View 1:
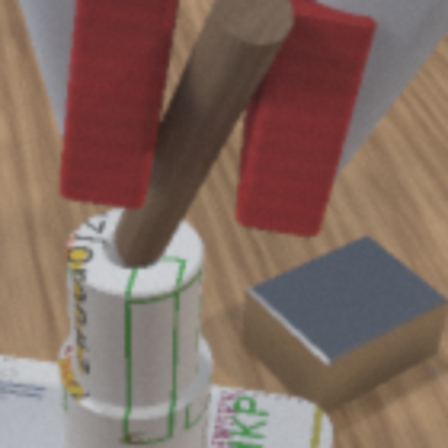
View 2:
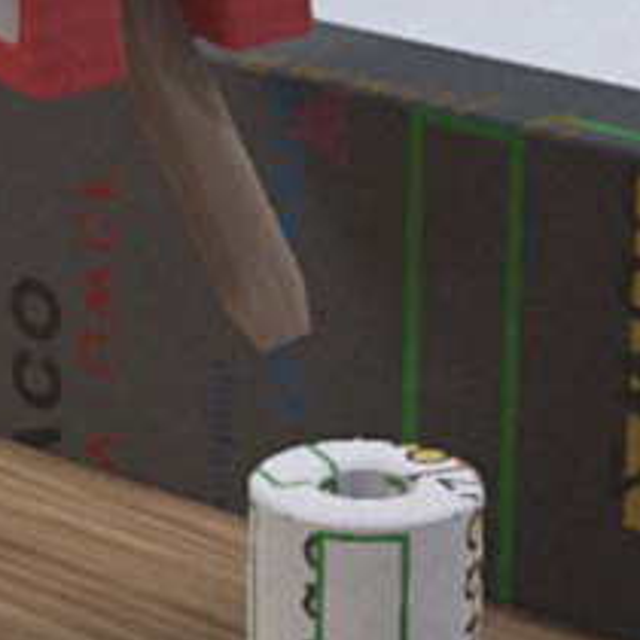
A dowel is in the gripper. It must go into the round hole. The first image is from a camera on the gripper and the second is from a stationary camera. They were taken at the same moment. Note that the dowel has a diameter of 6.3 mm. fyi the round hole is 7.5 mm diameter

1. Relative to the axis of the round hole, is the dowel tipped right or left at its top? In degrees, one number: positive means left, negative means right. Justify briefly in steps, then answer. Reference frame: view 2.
Tip at (286, 342)
20 mm back along its center line: (179, 105)
If it were straight, that would be at (288, 91)
The difference has a component of 110.9 px left
At about 13.11 px/mm, that's 110.9 / 13.11 = 8.5 mm
Its top leans asin(8.5 / 20) = 25° that way, so its tip points right
So: 25
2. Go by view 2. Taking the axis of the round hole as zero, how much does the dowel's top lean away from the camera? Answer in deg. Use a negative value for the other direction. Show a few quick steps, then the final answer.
If it were straight, the dowel would be seen about 71° from end-on
It's seen about 89° from end-on
Its top leans 89 - 71 = 18° away from the camera, so its tip points towards the camera
So: 18
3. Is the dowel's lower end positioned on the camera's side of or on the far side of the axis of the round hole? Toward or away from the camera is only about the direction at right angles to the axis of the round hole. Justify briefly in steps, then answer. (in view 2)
View 2: tip at (286, 342), round hole at (366, 479)
View 1: tip at (135, 250), round hole at (134, 247)
Let g be the gap along the axis, d the offset away from view 2's camera, and s the offset to the right in view 2
s ≈ -6.2 mm
In view 2 it looks 10.5 mm out along the axis: 0.93 g + 0.36 d = 10.5
In view 1 it looks -0.3 mm out along the axis: 0.77 g - 0.51 d + 0.38 s = -0.3
Solving: g = 8.1 mm, d = 8.2 mm
So: far side
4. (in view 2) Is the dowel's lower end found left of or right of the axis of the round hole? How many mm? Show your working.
Tip at (286, 342), round hole at (366, 479)
Gap along the axis ≈ 8.1 mm
Pushed straight in, it lands at (285, 440)
Its miss has a component of 81.2 px left
Scale that way ≈ 13.03 px/mm
Offset = 81.2 / 13.03 = 6.2 mm
So: 6.2 mm left
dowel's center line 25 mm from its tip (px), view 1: (181, 156)
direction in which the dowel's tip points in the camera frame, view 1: [-0.27, 0.26, 0.93]
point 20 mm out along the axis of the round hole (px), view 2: (370, 227)
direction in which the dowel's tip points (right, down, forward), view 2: [0.41, 0.91, 0.02]
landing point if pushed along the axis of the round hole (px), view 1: (135, 302)
